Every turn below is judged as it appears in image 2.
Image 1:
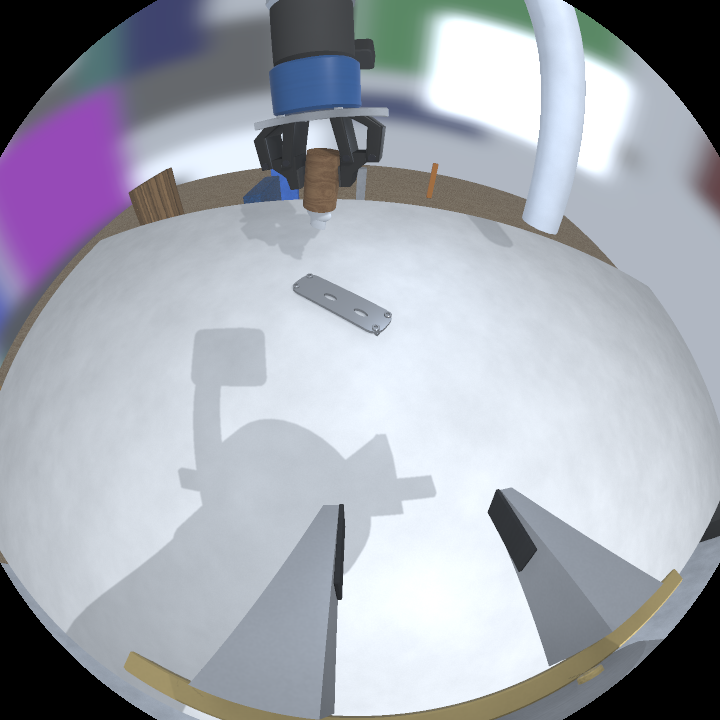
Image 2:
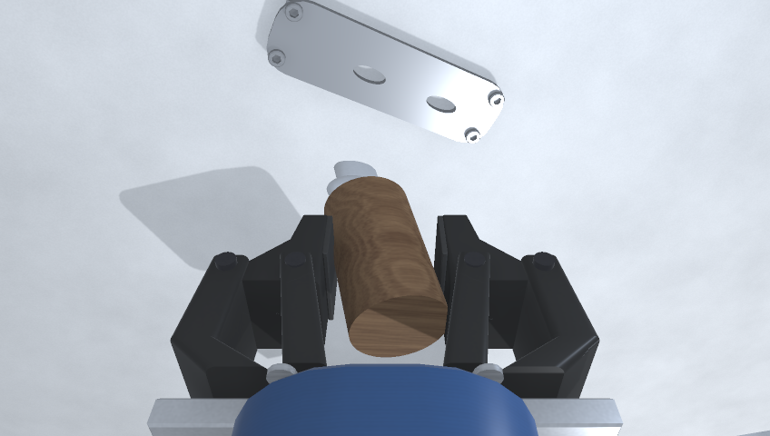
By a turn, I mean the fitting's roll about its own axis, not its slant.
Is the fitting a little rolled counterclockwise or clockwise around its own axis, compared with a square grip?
clockwise
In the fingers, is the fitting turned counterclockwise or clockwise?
clockwise
